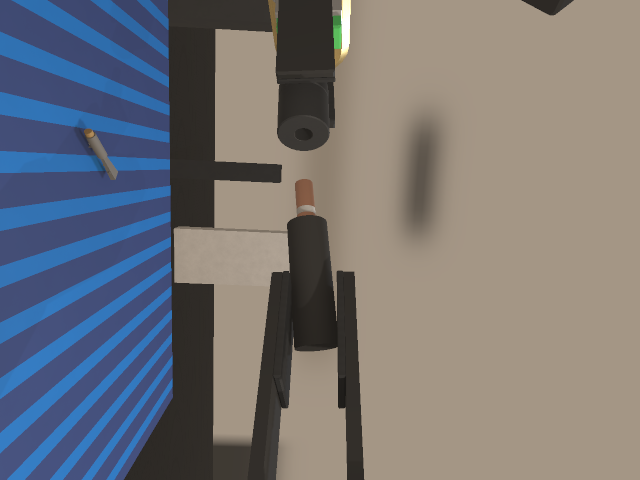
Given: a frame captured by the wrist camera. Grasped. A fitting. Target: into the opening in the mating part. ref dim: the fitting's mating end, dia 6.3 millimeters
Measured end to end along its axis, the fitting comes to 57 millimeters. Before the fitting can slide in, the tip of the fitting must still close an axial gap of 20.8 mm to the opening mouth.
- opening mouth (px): (303, 134)
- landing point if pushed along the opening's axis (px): (303, 137)
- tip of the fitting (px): (303, 183)
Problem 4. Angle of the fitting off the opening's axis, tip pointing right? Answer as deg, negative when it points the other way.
-4
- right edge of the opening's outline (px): (312, 134)
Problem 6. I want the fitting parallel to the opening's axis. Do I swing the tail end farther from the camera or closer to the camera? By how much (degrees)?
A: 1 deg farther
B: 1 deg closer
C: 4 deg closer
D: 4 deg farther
C
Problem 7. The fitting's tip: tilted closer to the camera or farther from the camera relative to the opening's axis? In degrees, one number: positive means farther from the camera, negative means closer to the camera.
-4
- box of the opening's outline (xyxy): [294, 128, 312, 140]
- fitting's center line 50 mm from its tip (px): (314, 324)
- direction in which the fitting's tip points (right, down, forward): [-0.08, -0.92, 0.39]
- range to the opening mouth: 16.2 cm
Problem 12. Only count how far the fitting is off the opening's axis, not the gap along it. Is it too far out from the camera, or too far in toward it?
Too far out from the camera, 1.6 mm.
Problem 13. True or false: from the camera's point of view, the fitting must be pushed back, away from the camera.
False
